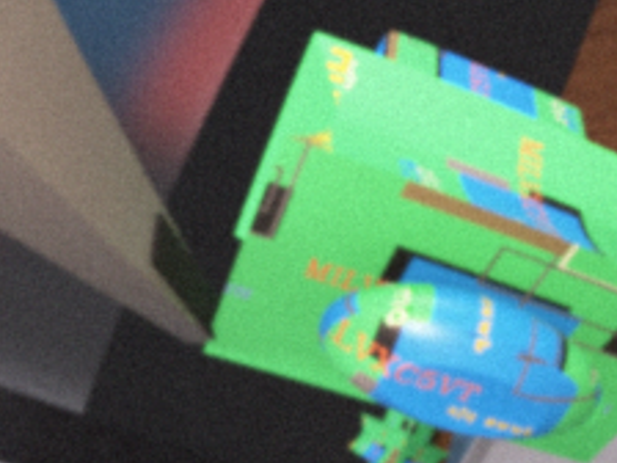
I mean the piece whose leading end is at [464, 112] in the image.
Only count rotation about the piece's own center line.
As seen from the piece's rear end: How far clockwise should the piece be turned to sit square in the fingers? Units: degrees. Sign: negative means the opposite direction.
-25.1
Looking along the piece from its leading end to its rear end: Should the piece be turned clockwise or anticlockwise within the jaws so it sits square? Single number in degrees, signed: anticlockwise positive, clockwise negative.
-25.1
